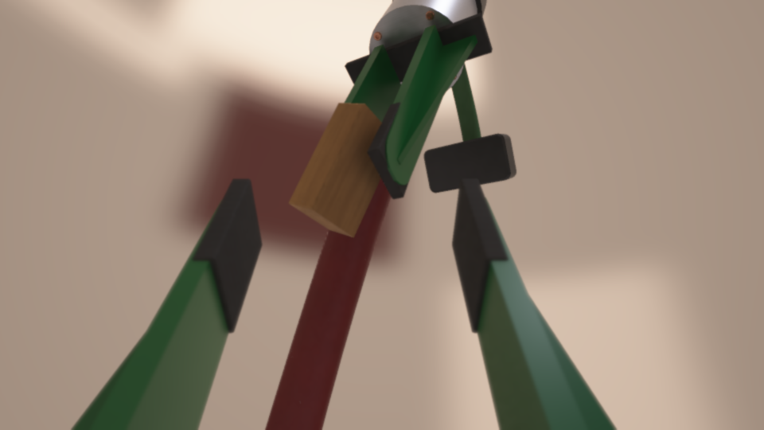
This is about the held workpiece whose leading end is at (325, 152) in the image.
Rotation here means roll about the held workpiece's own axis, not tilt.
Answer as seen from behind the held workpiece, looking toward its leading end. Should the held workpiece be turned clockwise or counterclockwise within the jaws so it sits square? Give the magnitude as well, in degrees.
clockwise, 22°
